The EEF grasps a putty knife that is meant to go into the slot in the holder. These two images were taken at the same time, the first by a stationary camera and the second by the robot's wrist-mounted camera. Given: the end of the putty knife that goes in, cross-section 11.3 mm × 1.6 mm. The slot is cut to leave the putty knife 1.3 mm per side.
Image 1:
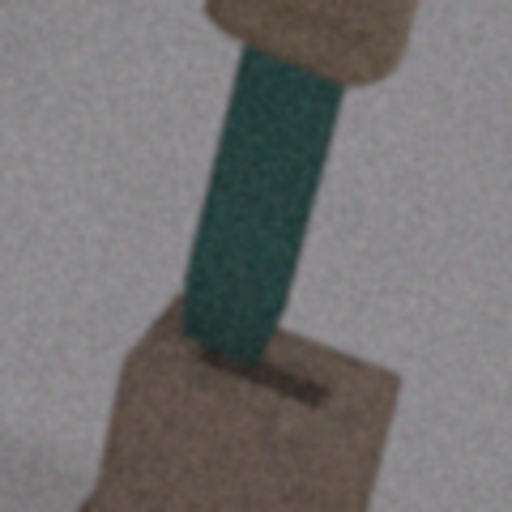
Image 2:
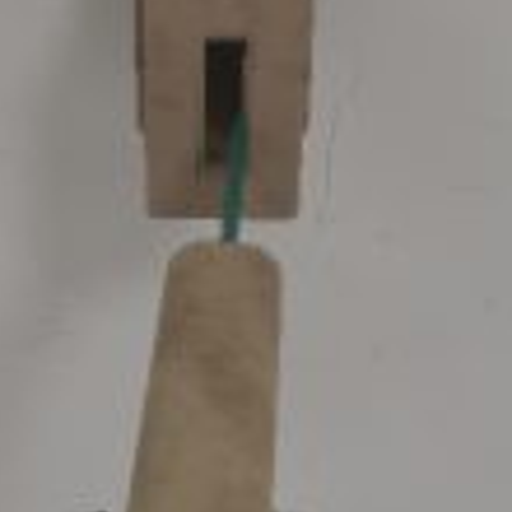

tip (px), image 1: [219, 350]
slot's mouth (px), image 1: [262, 368]
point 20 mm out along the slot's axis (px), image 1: [297, 222]
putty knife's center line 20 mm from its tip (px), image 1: [259, 200]
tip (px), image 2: [238, 153]
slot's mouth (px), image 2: [224, 107]
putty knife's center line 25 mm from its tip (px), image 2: [226, 262]
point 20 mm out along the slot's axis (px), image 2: [224, 190]
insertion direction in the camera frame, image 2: [0.02, -0.57, 0.82]
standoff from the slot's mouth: 1.3 mm
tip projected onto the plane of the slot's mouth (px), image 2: [238, 147]
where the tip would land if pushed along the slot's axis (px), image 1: [217, 360]

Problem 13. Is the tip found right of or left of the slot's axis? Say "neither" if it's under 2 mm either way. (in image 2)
neither

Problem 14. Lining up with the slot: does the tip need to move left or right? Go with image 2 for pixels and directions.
left

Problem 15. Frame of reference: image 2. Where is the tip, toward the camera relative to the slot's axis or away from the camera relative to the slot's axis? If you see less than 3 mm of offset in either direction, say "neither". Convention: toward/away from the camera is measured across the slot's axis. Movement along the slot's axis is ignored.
away

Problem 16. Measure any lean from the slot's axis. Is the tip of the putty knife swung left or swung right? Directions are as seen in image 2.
It's swung right.

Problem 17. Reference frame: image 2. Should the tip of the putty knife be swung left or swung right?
It should be swung left.

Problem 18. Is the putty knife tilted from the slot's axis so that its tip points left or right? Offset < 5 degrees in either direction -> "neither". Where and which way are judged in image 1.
neither
